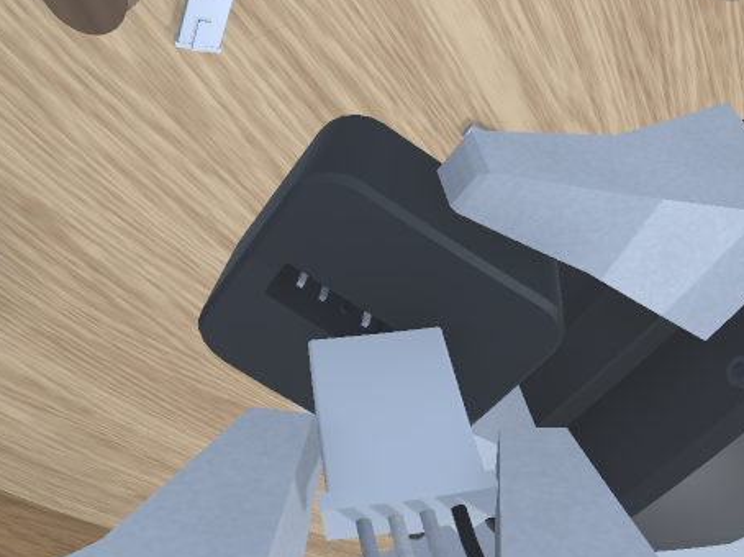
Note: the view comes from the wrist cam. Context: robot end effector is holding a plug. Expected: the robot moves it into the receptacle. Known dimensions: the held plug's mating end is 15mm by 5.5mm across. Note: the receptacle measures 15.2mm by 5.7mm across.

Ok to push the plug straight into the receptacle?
Not yet. Tilt the plug's rear end 17° to the left and 3° toward the viewer, pivoting on its tip. Roll it 35° clockwise, as seen from its rear end. Shift the plug 5.9 mm to the left and 1.6 mm toward the viewer. Then slide it straight in.
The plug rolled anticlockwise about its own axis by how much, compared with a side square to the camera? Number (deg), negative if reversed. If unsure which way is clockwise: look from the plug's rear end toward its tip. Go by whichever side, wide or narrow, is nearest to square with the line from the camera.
-5
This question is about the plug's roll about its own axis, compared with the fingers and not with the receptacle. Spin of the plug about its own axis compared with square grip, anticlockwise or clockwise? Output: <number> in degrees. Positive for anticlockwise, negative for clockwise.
-1
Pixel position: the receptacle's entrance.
(330, 312)
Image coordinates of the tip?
(375, 348)
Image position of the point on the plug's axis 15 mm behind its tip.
(397, 454)
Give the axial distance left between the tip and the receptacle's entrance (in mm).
2.3
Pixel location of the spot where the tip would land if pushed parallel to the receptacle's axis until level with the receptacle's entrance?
(378, 335)
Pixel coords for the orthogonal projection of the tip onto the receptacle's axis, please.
(326, 325)
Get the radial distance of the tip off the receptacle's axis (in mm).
6.1
